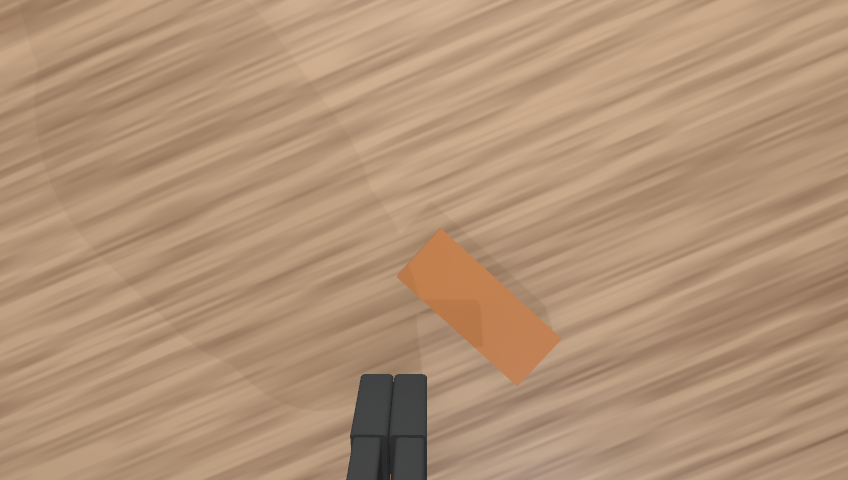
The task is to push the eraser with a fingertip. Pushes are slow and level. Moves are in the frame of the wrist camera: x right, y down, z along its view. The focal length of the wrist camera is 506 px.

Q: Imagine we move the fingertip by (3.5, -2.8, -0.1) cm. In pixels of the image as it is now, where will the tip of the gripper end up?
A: (504, 311)

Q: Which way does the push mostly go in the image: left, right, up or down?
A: right

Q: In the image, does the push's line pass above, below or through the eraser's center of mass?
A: Below it

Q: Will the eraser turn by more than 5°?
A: Yes.

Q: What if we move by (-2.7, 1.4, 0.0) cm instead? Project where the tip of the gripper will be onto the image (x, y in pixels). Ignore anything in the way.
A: (310, 442)

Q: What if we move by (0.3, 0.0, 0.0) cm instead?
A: (403, 397)

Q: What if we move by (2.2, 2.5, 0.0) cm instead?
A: (462, 476)

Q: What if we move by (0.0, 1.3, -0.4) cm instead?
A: (393, 442)
